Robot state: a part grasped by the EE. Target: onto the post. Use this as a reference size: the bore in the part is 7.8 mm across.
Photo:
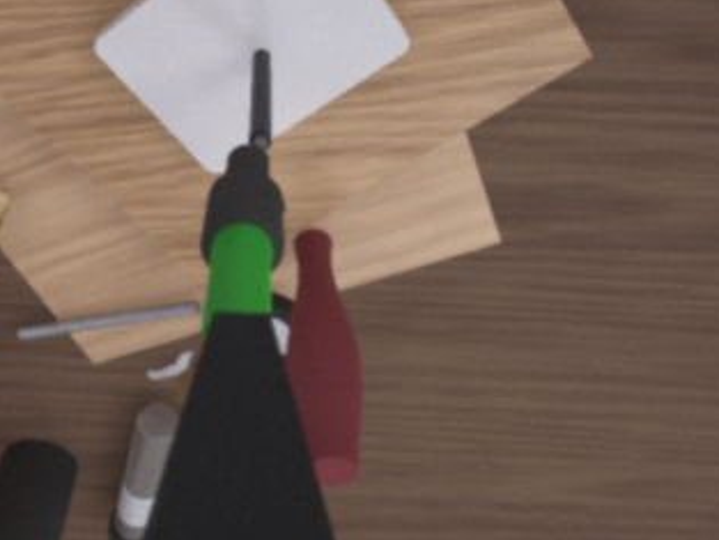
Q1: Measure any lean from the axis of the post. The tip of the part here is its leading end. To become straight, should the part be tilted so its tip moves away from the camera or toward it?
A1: It should be tilted so its tip moves toward the camera.

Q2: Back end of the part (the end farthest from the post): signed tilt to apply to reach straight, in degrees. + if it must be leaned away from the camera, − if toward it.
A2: 3°

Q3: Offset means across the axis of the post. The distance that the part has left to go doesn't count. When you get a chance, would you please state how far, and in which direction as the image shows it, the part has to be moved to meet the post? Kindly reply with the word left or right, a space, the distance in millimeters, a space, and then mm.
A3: right 3 mm

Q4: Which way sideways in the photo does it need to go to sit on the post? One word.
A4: right
